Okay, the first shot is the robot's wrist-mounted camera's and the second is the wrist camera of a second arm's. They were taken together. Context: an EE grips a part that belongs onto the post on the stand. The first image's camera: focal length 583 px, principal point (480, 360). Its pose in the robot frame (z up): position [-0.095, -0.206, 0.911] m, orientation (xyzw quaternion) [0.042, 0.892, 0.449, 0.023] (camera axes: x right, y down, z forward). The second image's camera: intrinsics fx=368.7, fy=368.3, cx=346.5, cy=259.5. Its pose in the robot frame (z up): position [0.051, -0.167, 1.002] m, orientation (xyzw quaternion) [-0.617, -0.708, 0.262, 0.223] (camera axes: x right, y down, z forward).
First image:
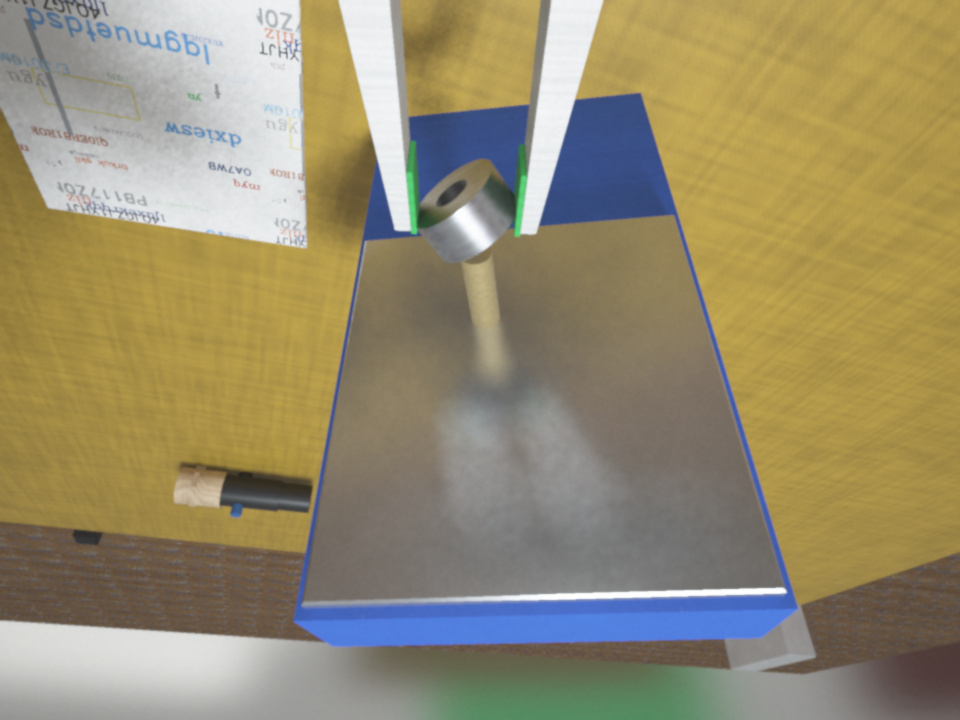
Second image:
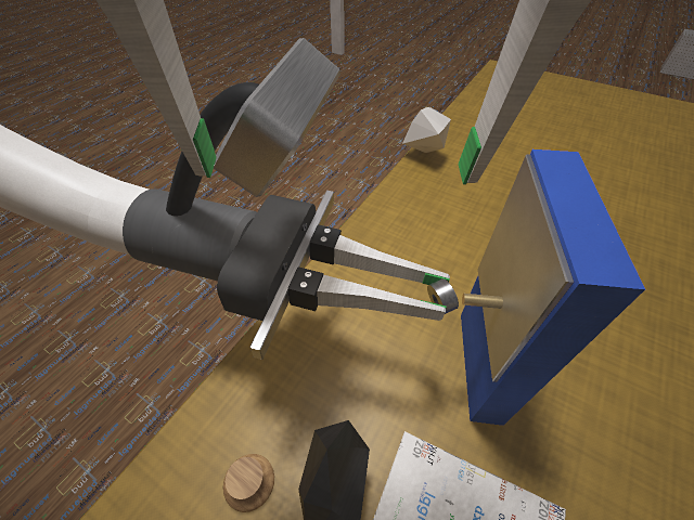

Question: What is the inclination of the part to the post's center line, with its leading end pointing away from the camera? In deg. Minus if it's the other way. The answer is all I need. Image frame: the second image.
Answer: 10
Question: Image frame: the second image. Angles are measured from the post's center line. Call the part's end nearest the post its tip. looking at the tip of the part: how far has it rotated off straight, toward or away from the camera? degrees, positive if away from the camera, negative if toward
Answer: +10°
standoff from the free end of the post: 8 mm
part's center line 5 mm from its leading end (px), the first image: (465, 211)
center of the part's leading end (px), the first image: (479, 229)
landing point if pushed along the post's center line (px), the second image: (463, 294)
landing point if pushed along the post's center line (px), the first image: (483, 258)
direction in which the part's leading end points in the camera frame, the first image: [0.57, 0.61, 0.55]
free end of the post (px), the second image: (463, 299)
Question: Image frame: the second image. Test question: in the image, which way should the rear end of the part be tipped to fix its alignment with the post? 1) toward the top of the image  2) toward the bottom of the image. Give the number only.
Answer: 1
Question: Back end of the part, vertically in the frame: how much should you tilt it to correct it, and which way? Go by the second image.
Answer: 29°, up
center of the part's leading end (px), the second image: (449, 293)
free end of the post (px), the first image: (475, 253)
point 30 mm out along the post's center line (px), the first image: (456, 132)
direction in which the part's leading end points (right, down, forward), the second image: [0.91, -0.39, 0.11]
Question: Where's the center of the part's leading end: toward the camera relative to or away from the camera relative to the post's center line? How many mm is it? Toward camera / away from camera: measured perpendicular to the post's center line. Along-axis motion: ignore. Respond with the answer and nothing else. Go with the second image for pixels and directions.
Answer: 0 mm
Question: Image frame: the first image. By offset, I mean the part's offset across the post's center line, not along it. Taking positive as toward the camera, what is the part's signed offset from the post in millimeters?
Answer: +2 mm
